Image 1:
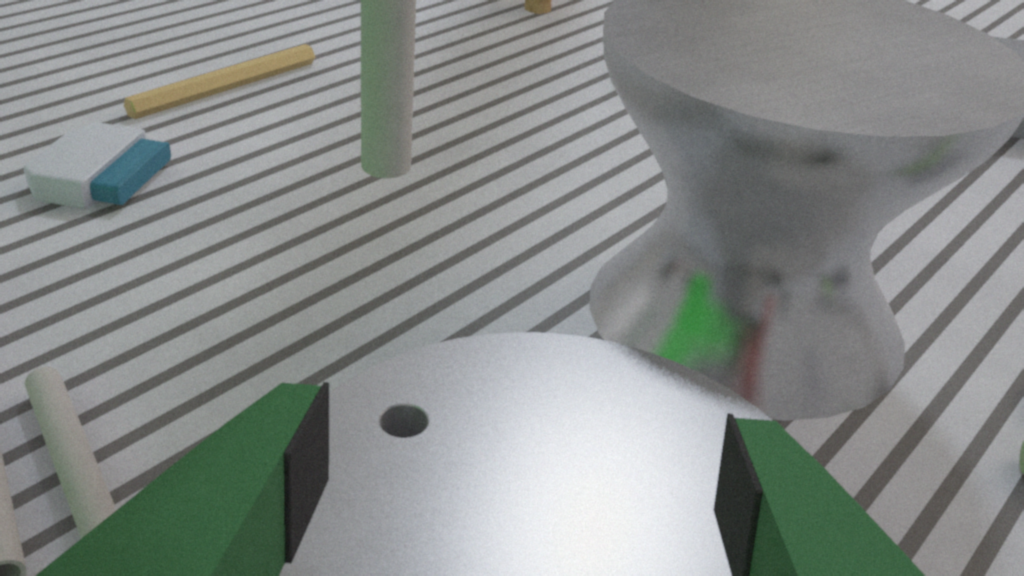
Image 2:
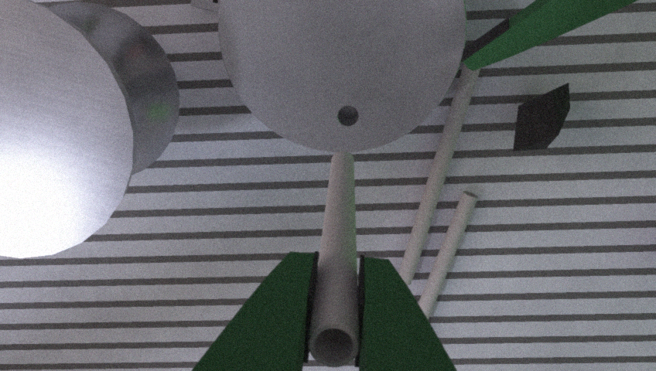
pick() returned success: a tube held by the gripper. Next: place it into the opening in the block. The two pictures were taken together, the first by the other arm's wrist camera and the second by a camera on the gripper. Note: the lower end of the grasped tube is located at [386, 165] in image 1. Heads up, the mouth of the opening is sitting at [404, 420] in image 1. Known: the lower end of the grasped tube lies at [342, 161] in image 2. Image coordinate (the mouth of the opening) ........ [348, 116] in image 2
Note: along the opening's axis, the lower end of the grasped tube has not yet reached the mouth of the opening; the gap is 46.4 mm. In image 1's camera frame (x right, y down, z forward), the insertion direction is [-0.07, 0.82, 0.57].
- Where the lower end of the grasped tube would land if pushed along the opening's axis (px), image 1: [387, 401]
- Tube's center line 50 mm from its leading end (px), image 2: [340, 209]
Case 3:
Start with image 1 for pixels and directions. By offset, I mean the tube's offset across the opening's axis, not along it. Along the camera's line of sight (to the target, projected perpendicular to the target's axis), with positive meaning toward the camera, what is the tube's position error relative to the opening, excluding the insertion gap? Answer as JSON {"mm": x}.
{"mm": -4.8}
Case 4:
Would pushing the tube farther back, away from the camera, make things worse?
Yes
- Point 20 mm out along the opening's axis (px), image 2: [347, 127]
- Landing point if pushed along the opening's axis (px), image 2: [345, 129]
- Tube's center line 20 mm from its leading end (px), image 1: [387, 37]
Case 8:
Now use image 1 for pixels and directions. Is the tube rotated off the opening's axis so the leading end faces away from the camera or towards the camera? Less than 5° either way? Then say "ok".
ok
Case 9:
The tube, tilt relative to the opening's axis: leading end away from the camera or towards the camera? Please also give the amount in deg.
Away, 2°
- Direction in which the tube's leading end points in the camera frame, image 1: [-0.09, 0.80, 0.60]
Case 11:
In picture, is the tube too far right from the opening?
No
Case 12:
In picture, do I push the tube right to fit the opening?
Yes
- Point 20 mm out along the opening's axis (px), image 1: [404, 327]
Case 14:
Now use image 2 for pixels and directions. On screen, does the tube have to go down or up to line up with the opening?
Up
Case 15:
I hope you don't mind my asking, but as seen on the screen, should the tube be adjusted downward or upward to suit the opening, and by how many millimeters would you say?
Upward, 5.5 mm
